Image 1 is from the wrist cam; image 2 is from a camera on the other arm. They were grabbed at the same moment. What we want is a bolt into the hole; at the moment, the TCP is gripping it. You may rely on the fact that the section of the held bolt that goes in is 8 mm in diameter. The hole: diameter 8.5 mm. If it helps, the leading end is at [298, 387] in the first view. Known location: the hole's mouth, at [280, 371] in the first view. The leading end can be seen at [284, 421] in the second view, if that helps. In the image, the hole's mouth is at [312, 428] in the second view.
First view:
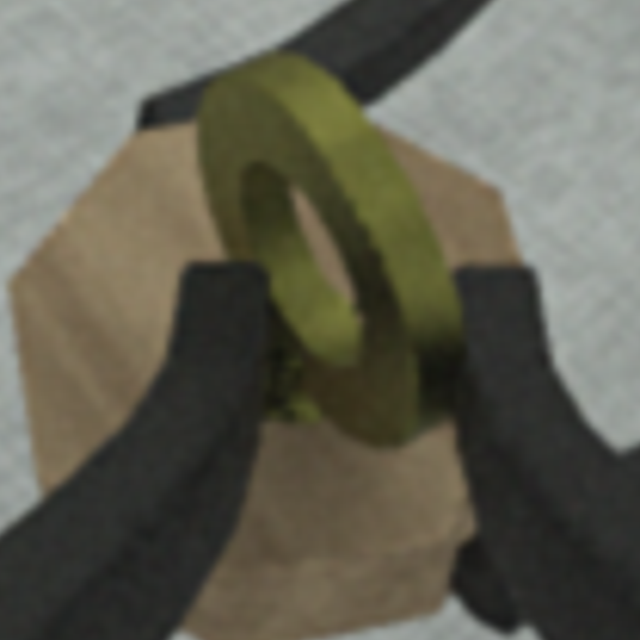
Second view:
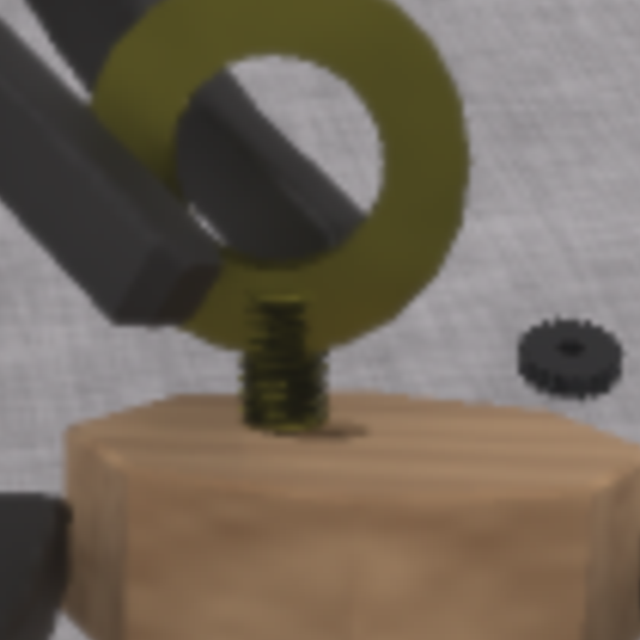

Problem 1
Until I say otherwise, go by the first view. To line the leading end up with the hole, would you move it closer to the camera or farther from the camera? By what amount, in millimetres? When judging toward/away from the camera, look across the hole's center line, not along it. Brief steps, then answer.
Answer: The first view: leading end at [298, 387], hole at [280, 371]
The second view: leading end at [284, 421], hole at [312, 428]
Let g be the gap along the axis, d the offset away from the first view's camera, and s the offset to the right in the first view
s ≈ 1.5 mm
In the first view it looks -1.4 mm out along the axis: 0.48 g + 0.88 d - 0.01 s = -1.4
In the second view it looks 0.5 mm out along the axis: 0.98 g - 0.1 d - 0.15 s = 0.5
Solving: g = 0.5 mm, d = -1.9 mm
So: Farther, 1.9 mm
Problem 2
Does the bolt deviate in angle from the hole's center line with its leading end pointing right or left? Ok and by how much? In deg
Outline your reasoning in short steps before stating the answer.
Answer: Leading end at [298, 387]
30 mm back along its center line: [334, 199]
If it were straight, that would be at [291, 198]
The difference has a component of 43.2 px right
At about 13.1 px/mm, that's 43.2 / 13.1 = 3.3 mm
Its back end leans asin(3.3 / 30) = 6° that way, so its leading end points left
So: Left, 6 degrees
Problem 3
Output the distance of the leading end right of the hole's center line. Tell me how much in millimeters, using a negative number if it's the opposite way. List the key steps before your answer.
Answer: Leading end at [298, 387], hole at [280, 371]
Gap along the axis ≈ 0.5 mm
Pushed straight in, it lands at [298, 390]
Its miss has a component of 16.9 px right
Scale that way ≈ 11.46 px/mm
Offset = 16.9 / 11.46 = 1.5 mm
So: 1.5
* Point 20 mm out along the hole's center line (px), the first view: [274, 251]
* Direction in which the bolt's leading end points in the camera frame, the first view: [-0.12, 0.60, 0.79]
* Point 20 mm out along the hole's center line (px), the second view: [321, 192]
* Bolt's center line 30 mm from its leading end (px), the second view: [274, 66]
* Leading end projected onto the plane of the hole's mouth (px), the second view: [284, 428]
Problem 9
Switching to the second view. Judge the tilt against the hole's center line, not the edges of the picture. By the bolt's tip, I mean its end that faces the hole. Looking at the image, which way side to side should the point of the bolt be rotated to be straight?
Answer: Left
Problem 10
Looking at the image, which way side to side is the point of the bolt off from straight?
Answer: Right
